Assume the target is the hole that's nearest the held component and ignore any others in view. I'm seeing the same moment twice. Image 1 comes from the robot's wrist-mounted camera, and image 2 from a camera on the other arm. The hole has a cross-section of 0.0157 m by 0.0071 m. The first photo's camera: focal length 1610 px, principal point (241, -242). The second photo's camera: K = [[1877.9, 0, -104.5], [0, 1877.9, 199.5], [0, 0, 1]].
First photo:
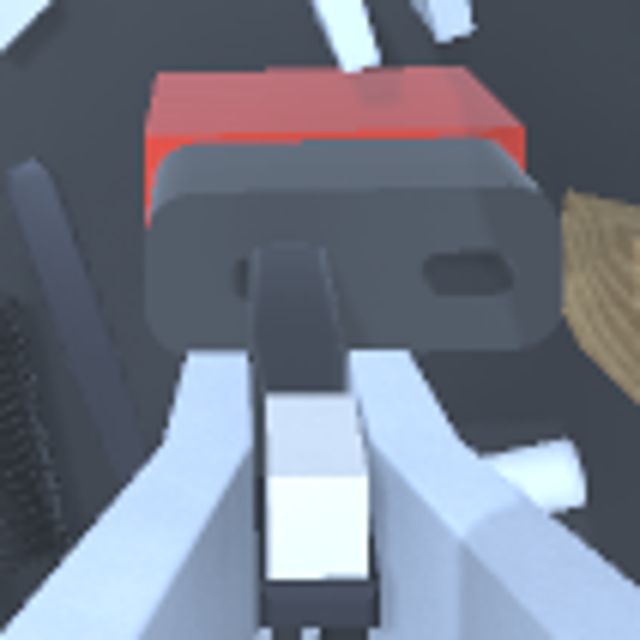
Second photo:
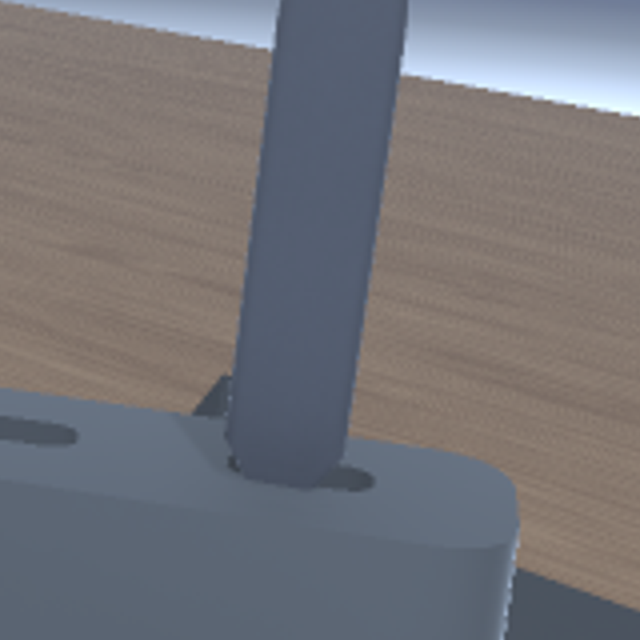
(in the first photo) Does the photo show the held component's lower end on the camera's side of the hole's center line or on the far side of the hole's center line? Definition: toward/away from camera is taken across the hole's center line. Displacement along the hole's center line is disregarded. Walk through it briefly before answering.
The first photo: leading end at (288, 252), hole at (277, 278)
The second photo: leading end at (279, 481), hole at (300, 471)
Let g be the gap along the axis, d the offset away from the first photo's camera, and s the offset to the right in the first photo
s ≈ 2.4 mm
In the first photo it looks -3.7 mm out along the axis: 0.28 g + 0.96 d - 0.01 s = -3.7
In the second photo it looks -1.3 mm out along the axis: 0.93 g + 0.36 d - 0.04 s = -1.3
Solving: g = 0.2 mm, d = -3.9 mm
Answer: Camera's side
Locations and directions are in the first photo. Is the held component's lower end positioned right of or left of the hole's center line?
Right
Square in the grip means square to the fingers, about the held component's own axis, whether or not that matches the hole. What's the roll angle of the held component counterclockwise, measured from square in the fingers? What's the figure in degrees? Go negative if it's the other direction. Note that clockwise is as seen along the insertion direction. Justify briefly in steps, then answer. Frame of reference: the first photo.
Across its leading end, its midline runs from (266, 252) to (311, 252)
Square in the fingers, that would run from (266, 252) to (311, 252)
So it's rolled about 0°
Answer: 0
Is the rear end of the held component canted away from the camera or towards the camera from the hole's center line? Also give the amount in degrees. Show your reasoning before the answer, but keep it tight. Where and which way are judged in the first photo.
If it were straight, the held component would be seen about 16° from end-on
It's seen about 14° from end-on
Its rear end leans 16 - 14 = 2° towards the camera, so its leading end points away from the camera
Answer: 2° towards
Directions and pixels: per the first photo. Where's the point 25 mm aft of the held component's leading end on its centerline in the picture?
(292, 296)
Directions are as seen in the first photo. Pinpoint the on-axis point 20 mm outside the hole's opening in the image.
(283, 316)
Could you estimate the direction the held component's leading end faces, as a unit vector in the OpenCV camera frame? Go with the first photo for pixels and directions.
[0.01, 0.05, 1.00]
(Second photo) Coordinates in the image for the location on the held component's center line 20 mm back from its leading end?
(304, 297)
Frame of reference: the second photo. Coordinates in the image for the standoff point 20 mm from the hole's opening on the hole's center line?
(320, 289)
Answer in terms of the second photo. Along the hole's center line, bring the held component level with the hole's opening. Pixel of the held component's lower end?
(279, 483)
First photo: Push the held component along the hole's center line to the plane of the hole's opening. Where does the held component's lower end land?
(288, 252)
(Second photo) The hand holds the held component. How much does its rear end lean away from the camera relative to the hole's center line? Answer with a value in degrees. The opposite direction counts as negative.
-1
